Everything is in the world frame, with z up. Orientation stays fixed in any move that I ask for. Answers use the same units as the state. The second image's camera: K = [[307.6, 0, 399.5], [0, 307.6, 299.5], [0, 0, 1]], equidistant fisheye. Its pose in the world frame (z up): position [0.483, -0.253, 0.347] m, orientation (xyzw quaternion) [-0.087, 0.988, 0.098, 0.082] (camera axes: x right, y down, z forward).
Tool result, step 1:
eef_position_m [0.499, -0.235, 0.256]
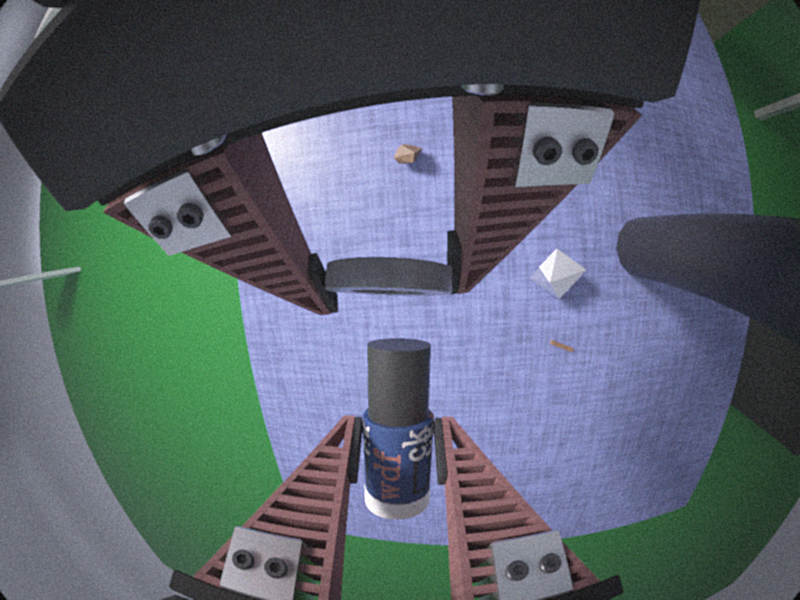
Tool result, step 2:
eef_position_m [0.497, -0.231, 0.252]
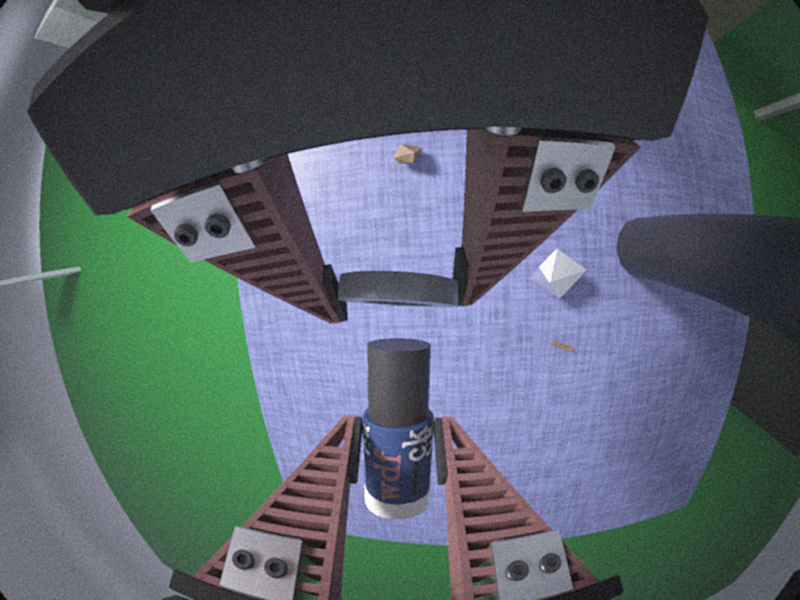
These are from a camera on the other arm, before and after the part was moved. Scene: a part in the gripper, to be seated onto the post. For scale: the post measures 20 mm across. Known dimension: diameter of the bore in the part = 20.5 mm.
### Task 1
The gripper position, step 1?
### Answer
[0.499, -0.235, 0.256]
